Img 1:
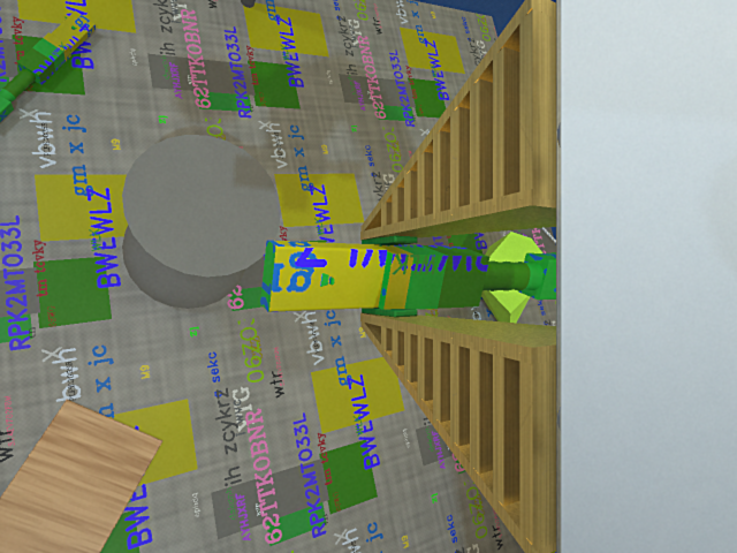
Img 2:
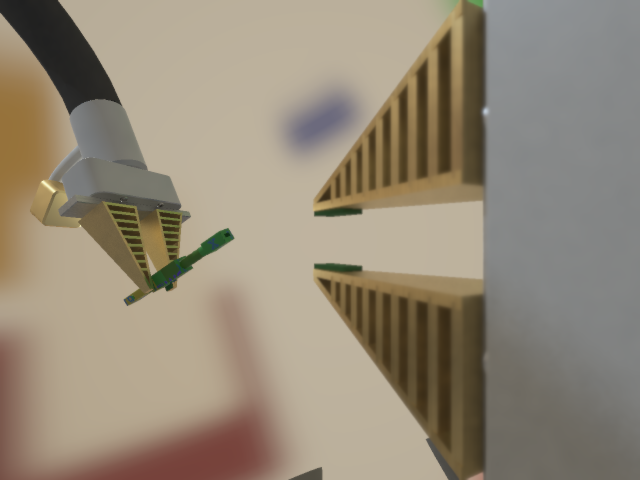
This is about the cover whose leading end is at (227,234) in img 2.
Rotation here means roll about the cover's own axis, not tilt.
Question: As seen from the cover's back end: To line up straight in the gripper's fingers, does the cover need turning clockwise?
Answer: No
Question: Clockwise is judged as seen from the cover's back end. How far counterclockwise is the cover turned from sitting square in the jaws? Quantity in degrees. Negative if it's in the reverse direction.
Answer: -17
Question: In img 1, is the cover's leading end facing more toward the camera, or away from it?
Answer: Away
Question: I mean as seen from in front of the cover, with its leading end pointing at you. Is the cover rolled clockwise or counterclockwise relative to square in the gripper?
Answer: Counterclockwise
